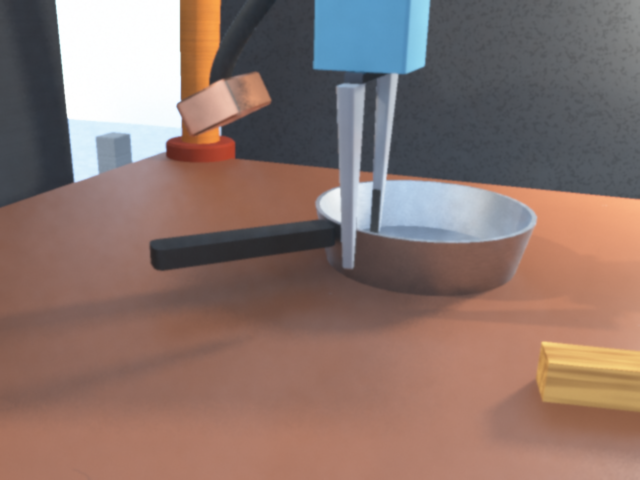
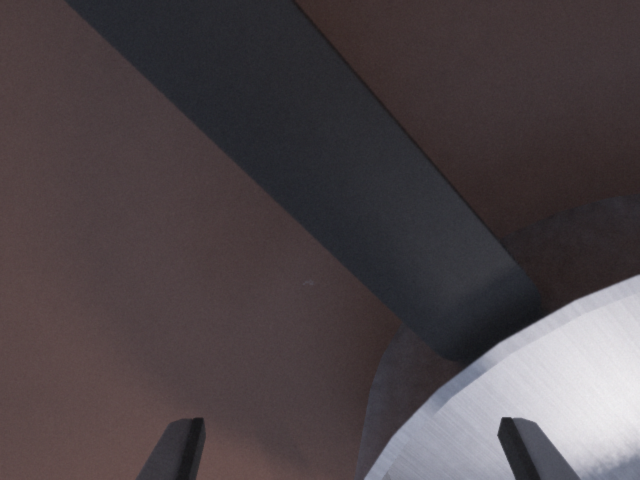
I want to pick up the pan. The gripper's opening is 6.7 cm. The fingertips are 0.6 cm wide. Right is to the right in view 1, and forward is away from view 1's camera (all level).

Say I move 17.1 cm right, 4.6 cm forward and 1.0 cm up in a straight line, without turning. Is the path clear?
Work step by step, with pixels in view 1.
Path of the gripper's tip: (362, 249) to (589, 220)
Height above the table: 3.2 cm to 4.2 cm
After 7.0 cm, a finger hits the pan at (448, 242).
Answer: No.
